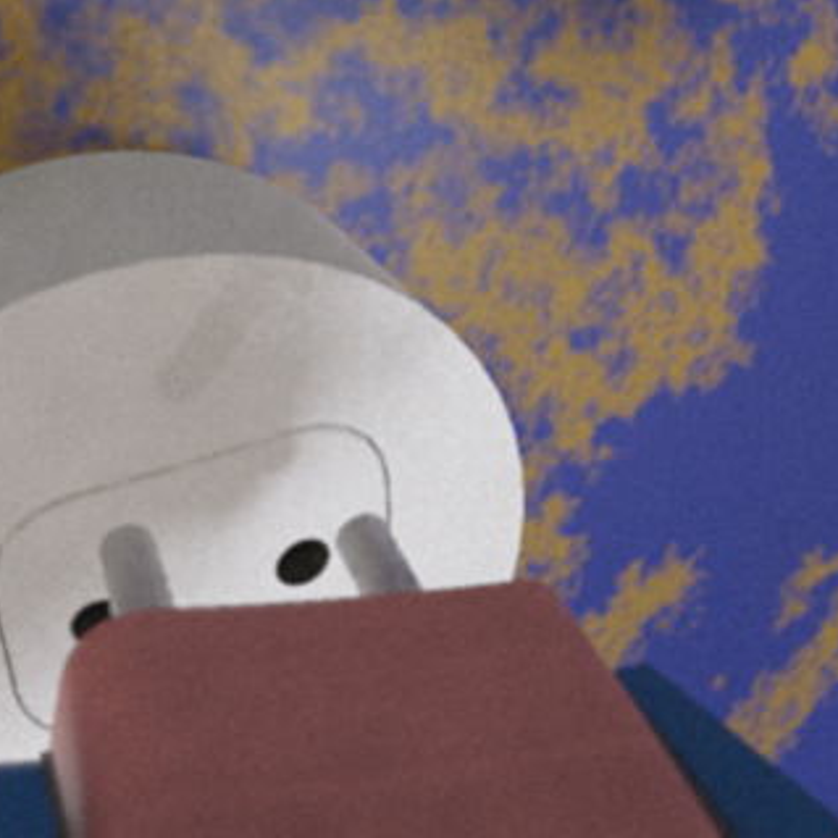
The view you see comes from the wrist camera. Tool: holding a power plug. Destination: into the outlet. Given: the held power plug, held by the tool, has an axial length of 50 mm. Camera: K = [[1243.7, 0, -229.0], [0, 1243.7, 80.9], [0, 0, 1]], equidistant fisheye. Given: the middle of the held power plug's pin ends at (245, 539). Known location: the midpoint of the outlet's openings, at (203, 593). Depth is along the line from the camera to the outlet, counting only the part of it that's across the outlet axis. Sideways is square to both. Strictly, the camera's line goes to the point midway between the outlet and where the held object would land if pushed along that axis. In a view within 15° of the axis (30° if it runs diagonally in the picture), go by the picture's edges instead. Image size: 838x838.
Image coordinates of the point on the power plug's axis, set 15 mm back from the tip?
(296, 664)
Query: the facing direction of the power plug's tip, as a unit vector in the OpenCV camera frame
[0.09, -0.25, 0.96]
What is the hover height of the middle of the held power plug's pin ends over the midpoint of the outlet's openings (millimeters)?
10 mm
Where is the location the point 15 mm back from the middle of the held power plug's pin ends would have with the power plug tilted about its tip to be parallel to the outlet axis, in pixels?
(310, 660)
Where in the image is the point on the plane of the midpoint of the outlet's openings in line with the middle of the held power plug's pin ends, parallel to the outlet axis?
(208, 471)
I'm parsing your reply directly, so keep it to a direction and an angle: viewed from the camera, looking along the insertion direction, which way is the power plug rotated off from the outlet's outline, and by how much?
clockwise 15°
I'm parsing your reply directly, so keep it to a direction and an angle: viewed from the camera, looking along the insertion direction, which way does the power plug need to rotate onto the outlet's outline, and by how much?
counterclockwise 15°
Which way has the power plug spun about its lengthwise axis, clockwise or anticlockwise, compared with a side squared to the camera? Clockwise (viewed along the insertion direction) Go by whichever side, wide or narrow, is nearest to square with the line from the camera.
clockwise
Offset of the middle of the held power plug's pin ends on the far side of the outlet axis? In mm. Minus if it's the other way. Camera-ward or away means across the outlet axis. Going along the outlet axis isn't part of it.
-12
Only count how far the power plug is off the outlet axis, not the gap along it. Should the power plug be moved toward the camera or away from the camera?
away from the camera
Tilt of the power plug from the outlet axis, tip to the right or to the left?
right
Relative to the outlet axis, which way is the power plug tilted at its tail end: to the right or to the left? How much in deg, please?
left, 4°
